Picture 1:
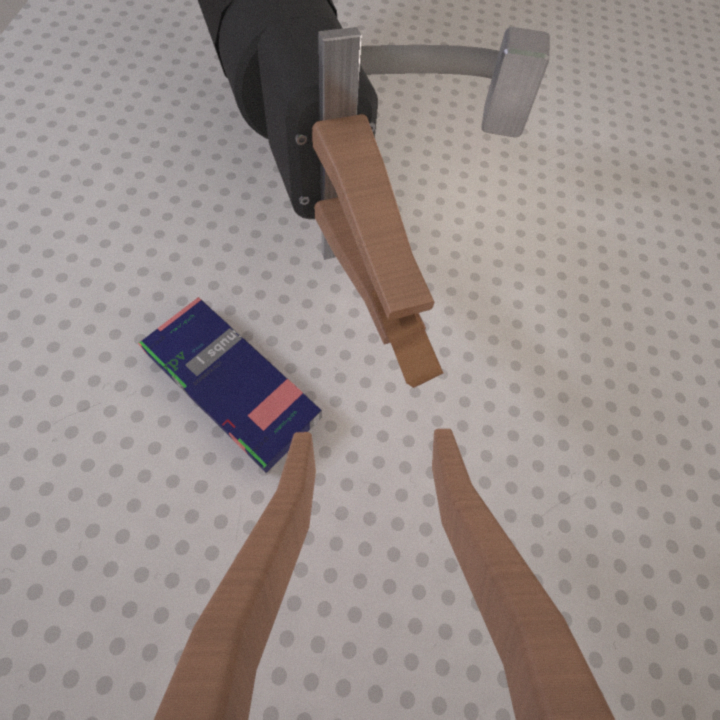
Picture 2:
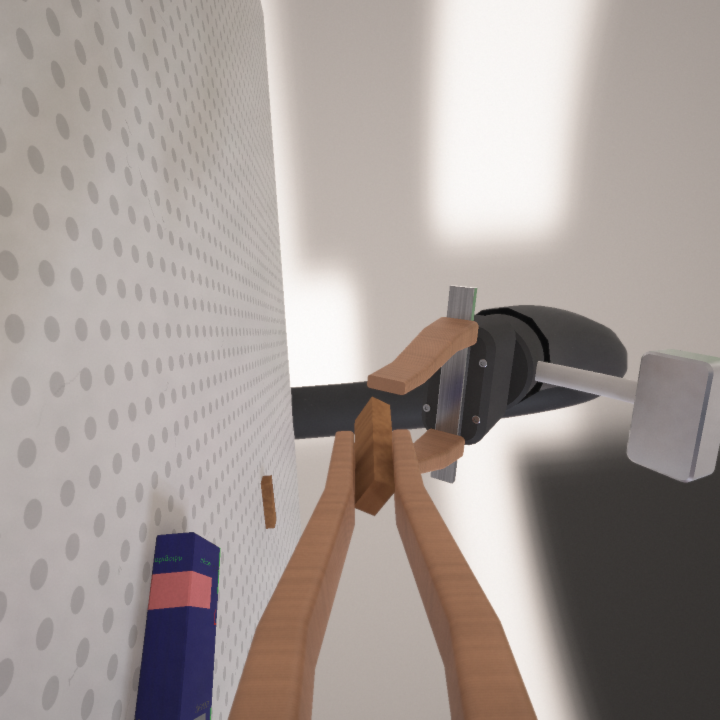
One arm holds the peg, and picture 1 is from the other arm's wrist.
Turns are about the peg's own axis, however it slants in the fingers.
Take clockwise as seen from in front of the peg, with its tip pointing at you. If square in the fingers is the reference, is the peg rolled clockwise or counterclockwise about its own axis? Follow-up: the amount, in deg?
Counterclockwise, 32 deg
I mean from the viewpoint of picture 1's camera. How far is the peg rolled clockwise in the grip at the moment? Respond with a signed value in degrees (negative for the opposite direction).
-32
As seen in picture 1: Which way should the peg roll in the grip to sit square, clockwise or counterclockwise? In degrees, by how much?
Clockwise, 32 deg
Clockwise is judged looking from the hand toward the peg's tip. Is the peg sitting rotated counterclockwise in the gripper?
No
